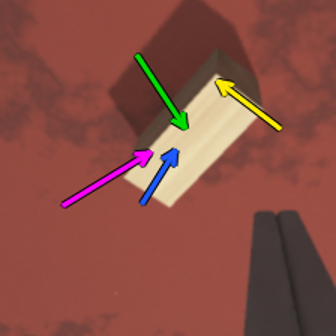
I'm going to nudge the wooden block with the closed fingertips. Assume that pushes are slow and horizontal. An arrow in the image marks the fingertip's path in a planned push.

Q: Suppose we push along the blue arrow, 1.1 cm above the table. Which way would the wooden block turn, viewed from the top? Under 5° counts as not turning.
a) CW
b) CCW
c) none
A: c
